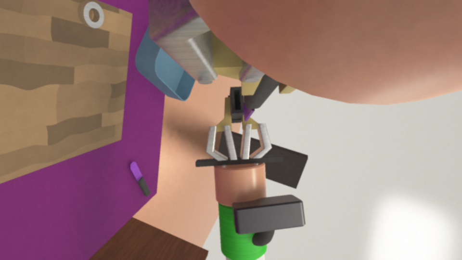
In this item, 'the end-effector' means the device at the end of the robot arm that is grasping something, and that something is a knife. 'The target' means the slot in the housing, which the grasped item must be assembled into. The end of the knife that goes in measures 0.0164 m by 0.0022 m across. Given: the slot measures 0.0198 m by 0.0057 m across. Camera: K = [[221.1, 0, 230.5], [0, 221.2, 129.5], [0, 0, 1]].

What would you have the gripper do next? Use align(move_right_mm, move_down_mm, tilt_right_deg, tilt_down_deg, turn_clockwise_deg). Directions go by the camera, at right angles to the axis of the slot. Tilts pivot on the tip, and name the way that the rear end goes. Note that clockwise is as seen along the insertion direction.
align(-6.3, -14.2, 0, 0, -1)
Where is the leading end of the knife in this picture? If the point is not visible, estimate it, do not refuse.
(244, 113)
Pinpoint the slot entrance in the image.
(237, 99)
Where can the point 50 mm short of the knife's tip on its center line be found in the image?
(250, 102)
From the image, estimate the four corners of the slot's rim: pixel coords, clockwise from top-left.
(233, 89), (239, 89), (241, 109), (235, 110)
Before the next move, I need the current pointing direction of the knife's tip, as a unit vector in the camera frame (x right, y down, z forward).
[-0.03, 0.09, 1.00]
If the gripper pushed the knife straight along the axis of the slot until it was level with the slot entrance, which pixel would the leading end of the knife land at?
(244, 114)
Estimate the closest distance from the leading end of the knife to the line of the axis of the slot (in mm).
15.6 mm
